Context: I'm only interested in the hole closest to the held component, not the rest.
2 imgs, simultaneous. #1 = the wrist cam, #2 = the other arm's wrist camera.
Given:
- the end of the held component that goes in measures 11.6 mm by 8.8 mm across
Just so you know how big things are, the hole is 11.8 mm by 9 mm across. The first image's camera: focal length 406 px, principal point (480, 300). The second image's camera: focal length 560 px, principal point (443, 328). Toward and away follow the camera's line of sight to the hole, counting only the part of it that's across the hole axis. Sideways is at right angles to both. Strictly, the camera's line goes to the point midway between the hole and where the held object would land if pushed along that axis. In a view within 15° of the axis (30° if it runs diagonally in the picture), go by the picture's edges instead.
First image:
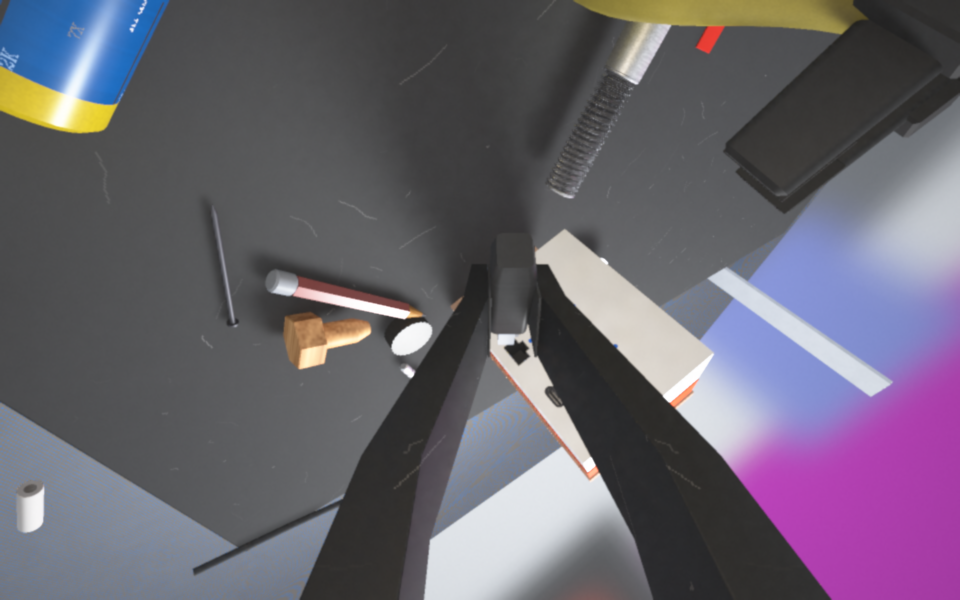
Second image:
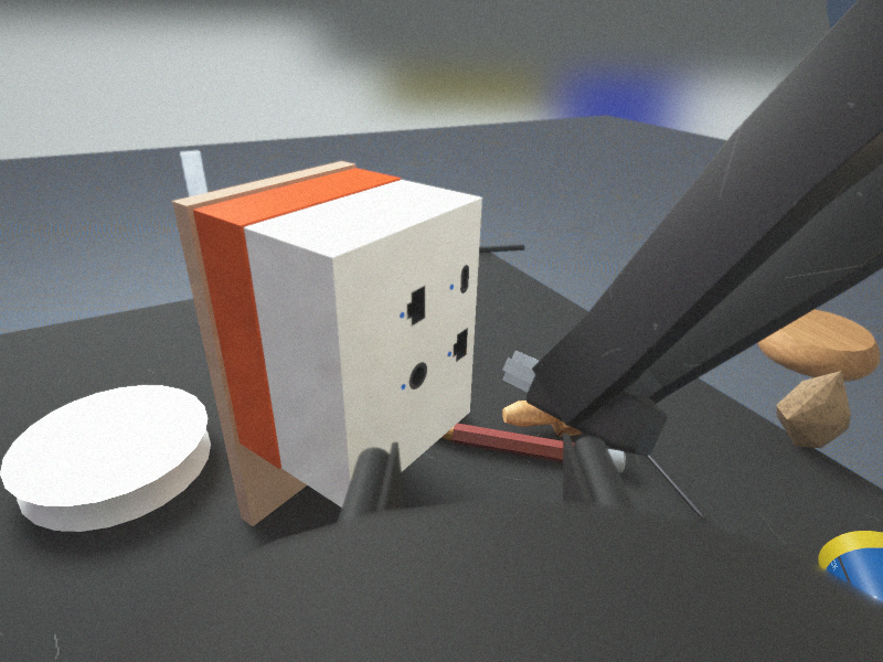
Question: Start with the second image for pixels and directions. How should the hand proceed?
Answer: Swing the held component's rear end 3.5° toward the top of the picture and 15.7° to the far side, pivoting on its tip. Roll it 35.0° counterclockwise, as seen from its rear end. Move the held component 1 mm toward the top of the picture. Then guide it straight in.
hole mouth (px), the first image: (516, 352)
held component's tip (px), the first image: (505, 332)
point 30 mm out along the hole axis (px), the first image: (502, 327)
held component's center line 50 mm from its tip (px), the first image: (513, 261)
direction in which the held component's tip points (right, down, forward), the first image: [0.00, 0.52, 0.85]
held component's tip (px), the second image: (513, 366)
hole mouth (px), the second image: (461, 344)
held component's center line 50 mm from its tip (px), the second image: (633, 424)
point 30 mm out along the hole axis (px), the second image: (531, 371)
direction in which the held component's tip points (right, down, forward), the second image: [-0.63, -0.30, 0.72]
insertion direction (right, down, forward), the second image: [-0.81, -0.30, 0.51]
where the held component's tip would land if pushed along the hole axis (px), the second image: (461, 346)
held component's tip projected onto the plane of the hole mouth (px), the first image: (515, 350)
